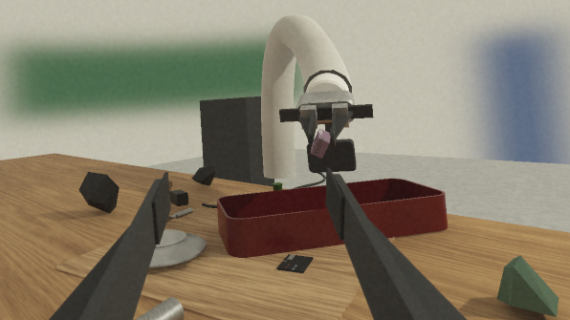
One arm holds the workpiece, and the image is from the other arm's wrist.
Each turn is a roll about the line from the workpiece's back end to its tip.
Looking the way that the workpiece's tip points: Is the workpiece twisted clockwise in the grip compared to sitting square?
No
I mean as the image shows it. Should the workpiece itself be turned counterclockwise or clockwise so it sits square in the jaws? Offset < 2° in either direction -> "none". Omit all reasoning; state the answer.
Counterclockwise
